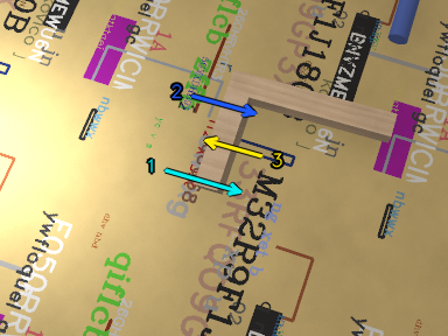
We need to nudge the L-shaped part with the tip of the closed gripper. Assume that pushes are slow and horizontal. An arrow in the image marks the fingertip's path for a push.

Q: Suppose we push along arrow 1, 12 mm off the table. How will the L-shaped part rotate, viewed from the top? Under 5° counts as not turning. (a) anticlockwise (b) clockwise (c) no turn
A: a
